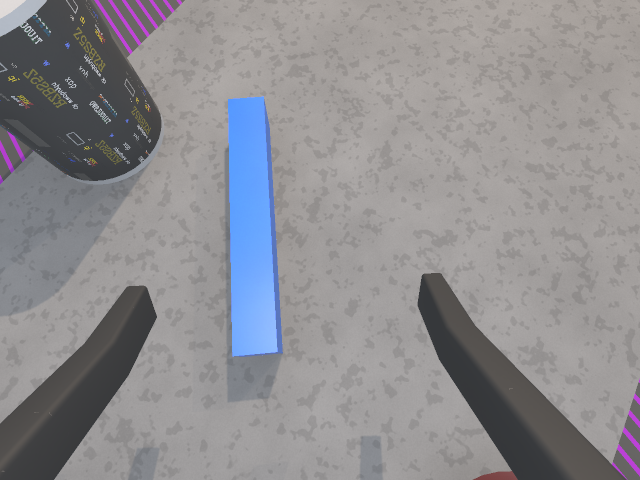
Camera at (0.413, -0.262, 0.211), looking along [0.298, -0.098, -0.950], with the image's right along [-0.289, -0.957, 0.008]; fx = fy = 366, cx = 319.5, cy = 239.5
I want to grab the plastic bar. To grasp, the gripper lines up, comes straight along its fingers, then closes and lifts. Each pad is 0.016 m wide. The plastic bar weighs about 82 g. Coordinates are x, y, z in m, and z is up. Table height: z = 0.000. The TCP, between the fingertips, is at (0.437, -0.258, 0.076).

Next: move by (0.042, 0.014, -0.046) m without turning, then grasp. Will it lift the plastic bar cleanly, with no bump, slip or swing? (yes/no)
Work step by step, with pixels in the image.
Open fingertips: (151, 245) and (340, 237)
Their height above the table: 0.030 m
Way in: clear.
The fingers overlap it by 0.007 m from their tips.
Width at the pads: 0.020 m
Once gripped, the pads press on it head-on.
Weight: about 82 g
Center of mass: (254, 220)
The pads can hold that.
Answer: yes

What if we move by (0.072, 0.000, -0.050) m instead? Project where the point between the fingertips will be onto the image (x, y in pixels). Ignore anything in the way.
(259, 187)

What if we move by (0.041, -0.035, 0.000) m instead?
(342, 175)

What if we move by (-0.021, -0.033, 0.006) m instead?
(393, 323)

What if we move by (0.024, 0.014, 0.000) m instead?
(235, 246)
